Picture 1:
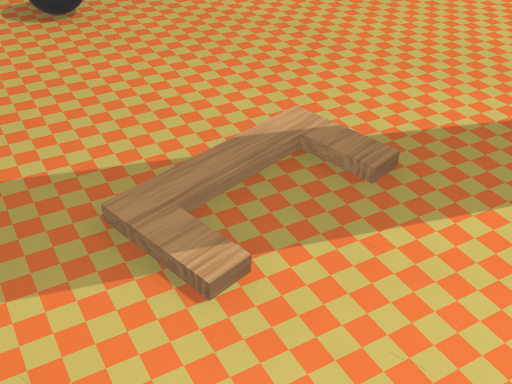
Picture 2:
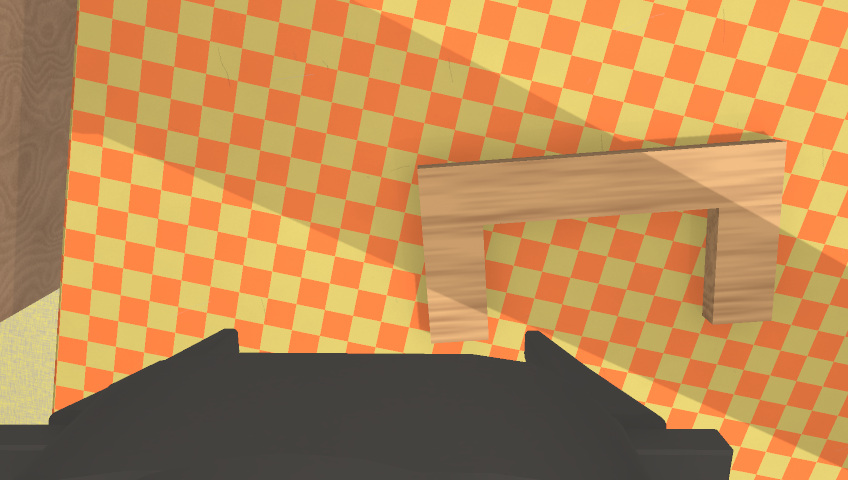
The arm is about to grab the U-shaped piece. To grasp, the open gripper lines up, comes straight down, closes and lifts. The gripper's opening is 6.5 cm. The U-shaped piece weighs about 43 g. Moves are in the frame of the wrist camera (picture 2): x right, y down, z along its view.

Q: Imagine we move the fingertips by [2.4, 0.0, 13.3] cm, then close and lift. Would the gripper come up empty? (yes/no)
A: no
